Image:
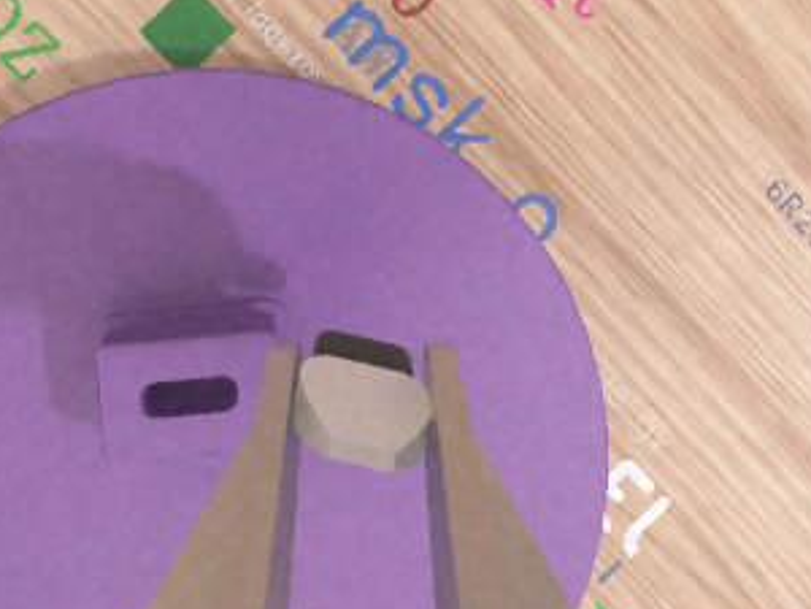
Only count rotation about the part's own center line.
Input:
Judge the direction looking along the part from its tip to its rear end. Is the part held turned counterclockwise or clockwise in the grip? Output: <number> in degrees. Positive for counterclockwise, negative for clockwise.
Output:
12
